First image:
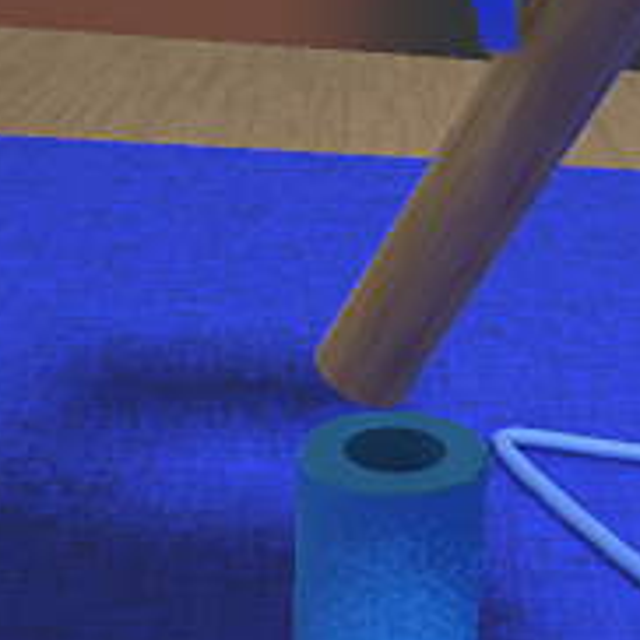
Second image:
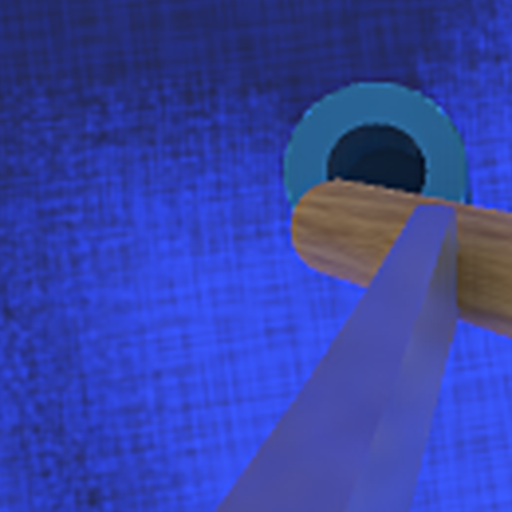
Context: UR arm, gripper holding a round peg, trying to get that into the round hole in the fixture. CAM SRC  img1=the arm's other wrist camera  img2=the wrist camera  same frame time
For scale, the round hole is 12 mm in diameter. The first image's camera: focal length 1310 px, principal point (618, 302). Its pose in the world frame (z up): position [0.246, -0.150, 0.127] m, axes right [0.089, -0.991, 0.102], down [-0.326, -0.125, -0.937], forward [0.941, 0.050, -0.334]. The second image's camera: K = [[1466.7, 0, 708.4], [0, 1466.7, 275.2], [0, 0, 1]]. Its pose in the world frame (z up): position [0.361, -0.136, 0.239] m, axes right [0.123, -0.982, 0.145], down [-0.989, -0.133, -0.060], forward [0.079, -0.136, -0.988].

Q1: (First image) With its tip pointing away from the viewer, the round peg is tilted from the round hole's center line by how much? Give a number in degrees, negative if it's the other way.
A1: 14.2
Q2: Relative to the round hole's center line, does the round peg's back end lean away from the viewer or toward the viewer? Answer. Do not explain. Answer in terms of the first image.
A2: toward
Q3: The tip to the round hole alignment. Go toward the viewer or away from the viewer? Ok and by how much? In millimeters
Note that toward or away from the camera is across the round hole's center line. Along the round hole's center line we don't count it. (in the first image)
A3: 8 mm away
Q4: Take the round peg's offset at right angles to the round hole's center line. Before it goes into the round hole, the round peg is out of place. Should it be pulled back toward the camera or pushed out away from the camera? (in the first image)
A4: Pushed out
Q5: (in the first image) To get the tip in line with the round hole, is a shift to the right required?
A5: yes
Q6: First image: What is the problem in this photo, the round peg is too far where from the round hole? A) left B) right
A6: A
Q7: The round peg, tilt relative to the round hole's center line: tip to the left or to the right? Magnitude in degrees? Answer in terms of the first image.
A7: 24.8° left
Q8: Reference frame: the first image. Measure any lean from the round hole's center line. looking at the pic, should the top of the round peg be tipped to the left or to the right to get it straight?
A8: left
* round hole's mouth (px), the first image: (395, 449)
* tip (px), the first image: (360, 372)
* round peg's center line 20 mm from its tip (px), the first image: (449, 232)
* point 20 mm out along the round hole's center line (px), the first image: (403, 288)
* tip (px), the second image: (337, 227)
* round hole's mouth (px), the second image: (376, 171)
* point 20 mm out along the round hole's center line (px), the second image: (362, 147)
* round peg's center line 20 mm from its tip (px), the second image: (407, 246)
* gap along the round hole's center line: 13 mm
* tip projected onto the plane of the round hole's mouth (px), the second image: (348, 237)
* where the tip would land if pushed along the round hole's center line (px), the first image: (356, 479)
